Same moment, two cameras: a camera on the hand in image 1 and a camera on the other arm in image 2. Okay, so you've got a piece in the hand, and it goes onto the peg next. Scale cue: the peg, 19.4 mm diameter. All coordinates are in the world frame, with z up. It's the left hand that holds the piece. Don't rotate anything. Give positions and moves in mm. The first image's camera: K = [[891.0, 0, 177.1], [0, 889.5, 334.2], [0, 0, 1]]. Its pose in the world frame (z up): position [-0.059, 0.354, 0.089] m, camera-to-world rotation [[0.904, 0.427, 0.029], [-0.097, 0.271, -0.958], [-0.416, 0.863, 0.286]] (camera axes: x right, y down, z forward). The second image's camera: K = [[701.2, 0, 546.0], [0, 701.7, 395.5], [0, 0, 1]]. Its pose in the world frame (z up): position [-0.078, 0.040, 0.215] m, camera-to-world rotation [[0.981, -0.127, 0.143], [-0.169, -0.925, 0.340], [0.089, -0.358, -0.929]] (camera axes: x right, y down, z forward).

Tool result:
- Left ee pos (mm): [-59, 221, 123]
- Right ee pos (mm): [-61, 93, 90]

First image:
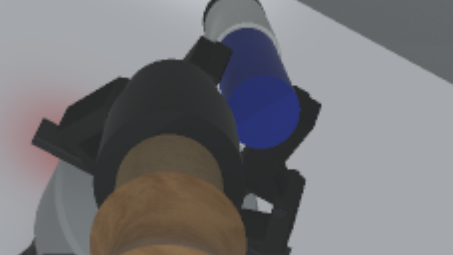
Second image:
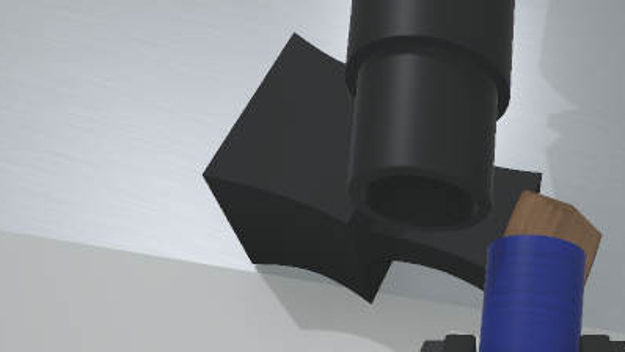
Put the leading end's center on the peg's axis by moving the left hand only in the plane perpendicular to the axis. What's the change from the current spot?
[22, -3, -8]

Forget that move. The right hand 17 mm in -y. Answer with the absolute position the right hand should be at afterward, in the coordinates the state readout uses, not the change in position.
[-61, 76, 90]
